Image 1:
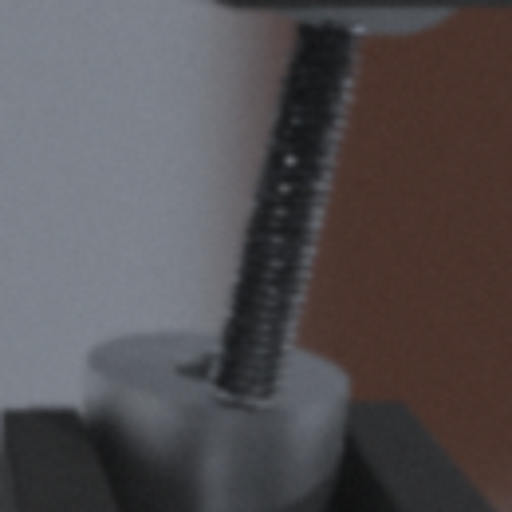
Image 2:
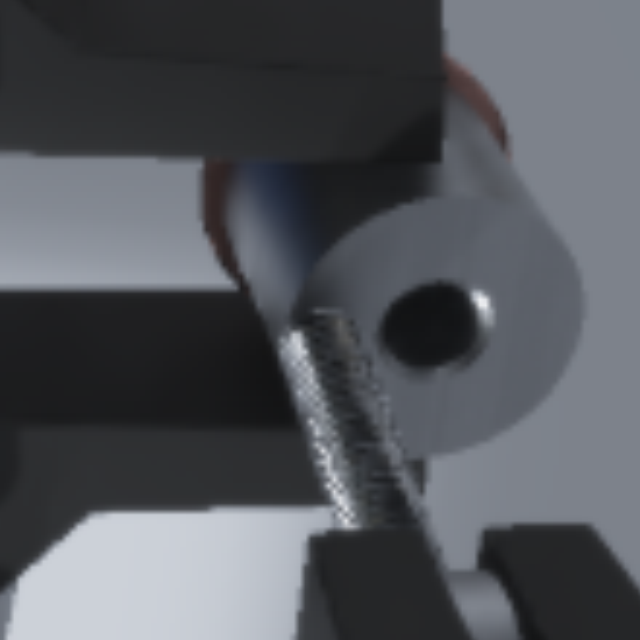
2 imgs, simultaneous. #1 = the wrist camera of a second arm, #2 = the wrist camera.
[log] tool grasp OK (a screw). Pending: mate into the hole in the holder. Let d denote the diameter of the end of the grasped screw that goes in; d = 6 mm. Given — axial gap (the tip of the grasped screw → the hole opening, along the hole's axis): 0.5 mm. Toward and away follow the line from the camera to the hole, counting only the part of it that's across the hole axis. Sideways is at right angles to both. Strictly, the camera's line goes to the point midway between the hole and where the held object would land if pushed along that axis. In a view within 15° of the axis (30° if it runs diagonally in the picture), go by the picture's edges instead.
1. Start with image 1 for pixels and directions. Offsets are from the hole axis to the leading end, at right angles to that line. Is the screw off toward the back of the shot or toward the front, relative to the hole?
Toward the front
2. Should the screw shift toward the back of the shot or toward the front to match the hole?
Toward the back
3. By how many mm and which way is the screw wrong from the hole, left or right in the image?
2 mm right
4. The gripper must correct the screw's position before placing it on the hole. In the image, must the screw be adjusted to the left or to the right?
To the left
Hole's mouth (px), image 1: x=215, y=367
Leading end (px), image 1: x=242, y=394
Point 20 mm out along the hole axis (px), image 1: x=238, y=130
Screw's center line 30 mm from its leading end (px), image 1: x=332, y=13
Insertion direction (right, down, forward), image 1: [-0.03, 0.97, 0.24]
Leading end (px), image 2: x=319, y=340
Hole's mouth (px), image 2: x=434, y=331
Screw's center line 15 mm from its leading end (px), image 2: x=368, y=483
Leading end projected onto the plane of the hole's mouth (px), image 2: x=317, y=336
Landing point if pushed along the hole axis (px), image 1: x=242, y=400
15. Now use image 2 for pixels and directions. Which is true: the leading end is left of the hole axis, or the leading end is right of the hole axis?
Left
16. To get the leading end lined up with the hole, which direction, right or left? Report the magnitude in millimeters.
Right, 7 mm
